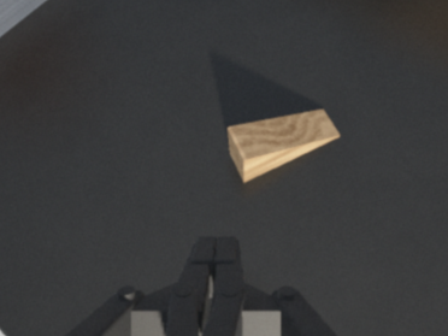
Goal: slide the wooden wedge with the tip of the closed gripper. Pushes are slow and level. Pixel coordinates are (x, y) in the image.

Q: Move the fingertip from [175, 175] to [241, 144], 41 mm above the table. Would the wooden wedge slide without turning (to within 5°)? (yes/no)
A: yes
